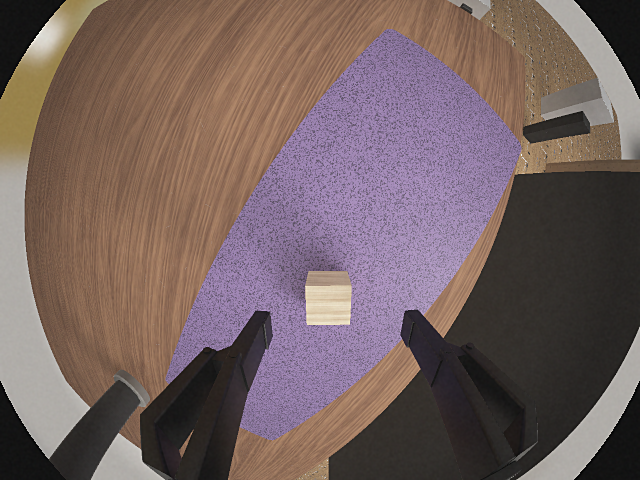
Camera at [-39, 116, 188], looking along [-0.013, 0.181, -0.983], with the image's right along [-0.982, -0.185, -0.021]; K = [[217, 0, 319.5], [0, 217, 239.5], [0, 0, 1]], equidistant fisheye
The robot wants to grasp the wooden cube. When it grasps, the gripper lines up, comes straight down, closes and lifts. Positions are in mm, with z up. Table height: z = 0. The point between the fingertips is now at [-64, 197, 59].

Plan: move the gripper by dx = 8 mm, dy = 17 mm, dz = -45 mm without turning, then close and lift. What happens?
It's held firmly, and lifts cleanly.

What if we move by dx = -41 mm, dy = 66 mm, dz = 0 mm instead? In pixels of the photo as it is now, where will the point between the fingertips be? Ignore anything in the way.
[367, 390]

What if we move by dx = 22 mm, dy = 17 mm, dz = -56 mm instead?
[308, 305]
